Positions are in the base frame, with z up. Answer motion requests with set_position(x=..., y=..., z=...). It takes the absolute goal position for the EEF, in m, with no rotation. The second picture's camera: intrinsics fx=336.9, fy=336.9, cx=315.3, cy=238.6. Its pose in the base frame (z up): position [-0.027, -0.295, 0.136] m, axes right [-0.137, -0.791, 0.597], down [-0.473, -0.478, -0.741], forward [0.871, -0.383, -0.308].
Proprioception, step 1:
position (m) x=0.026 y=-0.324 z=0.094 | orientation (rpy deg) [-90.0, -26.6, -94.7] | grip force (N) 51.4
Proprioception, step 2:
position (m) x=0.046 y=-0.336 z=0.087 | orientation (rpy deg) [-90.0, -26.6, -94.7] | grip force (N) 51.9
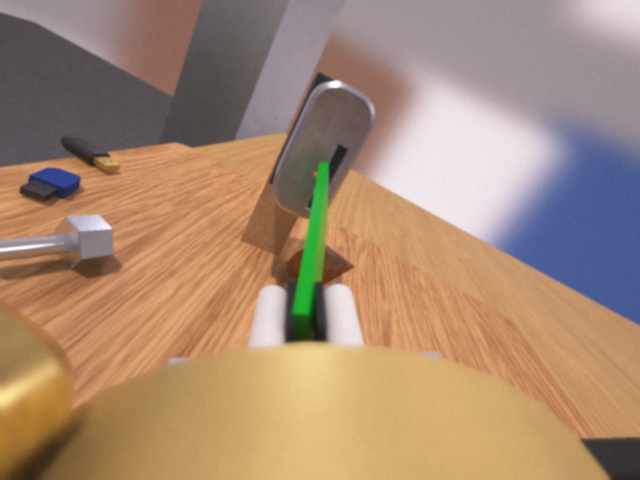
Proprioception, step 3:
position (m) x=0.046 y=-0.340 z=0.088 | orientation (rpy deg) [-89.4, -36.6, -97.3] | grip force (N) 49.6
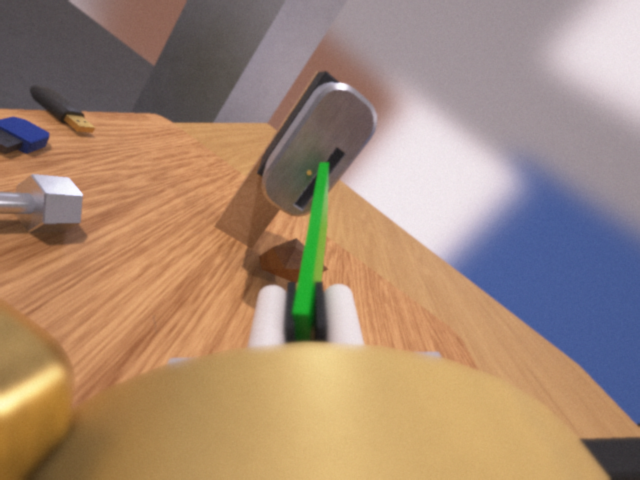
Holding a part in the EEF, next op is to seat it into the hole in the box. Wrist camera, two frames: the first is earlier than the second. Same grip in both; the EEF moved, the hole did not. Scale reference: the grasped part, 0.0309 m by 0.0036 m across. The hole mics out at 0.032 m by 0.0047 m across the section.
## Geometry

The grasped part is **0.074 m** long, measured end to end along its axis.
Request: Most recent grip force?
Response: 49.6 N
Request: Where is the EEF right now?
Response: x=0.046 y=-0.340 z=0.088
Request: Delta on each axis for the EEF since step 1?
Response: x=0.020 y=-0.016 z=-0.006
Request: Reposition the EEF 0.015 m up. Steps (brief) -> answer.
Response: Now at x=0.046 y=-0.340 z=0.088
Move by x=0.000 y=0.000 z=0.015
x: 0.046 + 0.000 = 0.046
y: -0.340 + 0.000 = -0.340
z: 0.088 + 0.015 = 0.103
Answer: set_position(x=0.046, y=-0.340, z=0.103)
